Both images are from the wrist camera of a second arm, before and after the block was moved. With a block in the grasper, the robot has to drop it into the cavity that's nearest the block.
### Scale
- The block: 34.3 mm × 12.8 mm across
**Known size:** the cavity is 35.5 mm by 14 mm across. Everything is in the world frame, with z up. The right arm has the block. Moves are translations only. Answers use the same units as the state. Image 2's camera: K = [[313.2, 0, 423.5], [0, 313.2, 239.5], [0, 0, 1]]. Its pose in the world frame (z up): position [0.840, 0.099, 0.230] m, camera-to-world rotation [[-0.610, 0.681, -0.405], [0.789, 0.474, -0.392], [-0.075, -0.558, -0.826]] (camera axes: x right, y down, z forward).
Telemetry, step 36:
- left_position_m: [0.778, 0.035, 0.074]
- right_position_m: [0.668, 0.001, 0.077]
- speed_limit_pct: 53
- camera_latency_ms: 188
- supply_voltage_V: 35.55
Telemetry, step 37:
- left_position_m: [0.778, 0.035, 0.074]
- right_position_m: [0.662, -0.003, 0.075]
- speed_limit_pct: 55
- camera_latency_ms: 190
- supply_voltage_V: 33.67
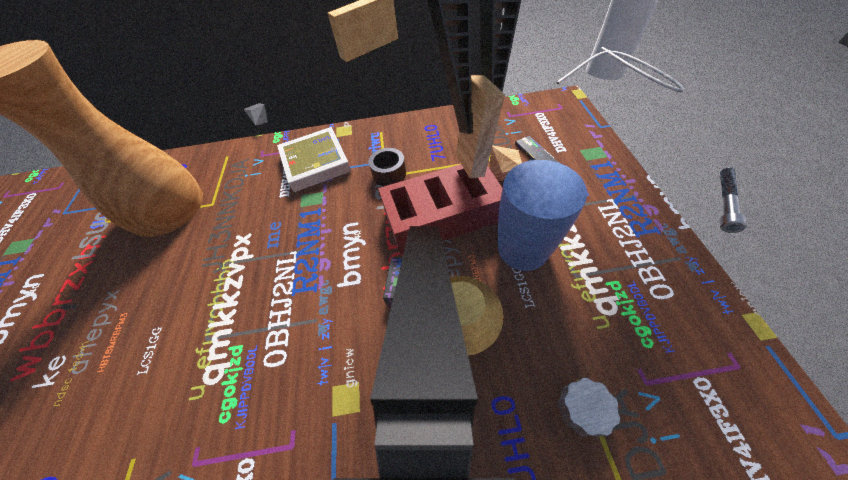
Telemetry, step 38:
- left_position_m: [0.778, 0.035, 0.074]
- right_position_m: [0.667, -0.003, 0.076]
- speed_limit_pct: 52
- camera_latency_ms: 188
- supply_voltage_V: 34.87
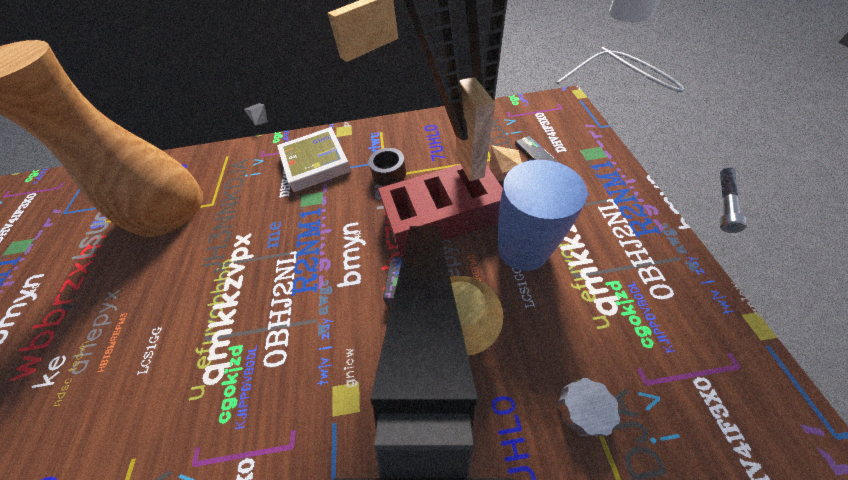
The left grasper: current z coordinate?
0.074
